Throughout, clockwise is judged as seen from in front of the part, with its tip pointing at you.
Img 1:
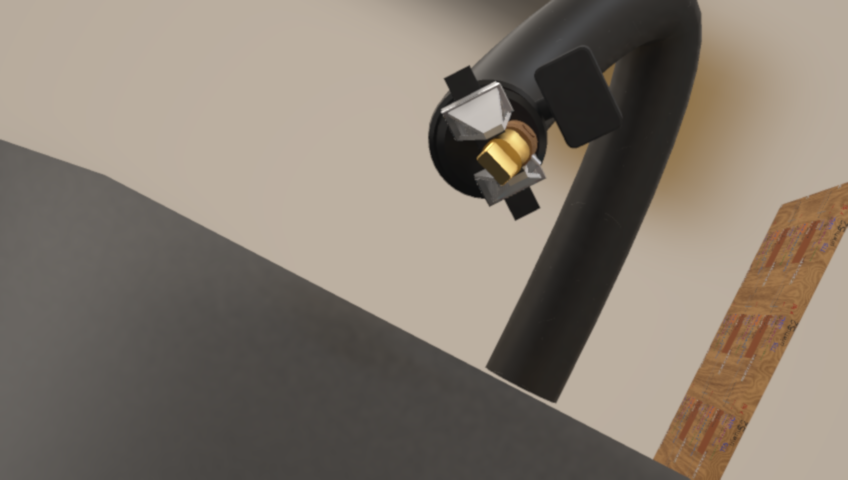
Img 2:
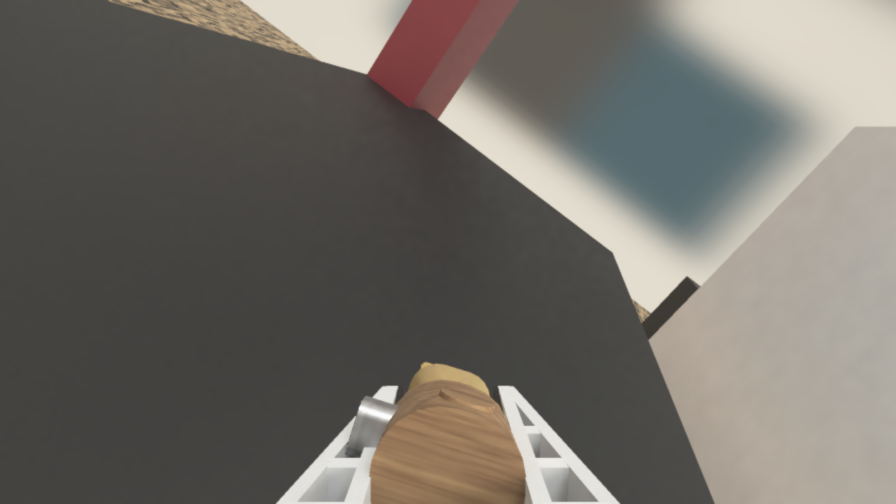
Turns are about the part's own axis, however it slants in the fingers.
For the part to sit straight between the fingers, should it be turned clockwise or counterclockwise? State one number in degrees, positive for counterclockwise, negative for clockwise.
-17
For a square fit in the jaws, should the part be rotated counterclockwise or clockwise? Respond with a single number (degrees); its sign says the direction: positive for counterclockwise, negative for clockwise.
-17
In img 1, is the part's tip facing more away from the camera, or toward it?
Toward
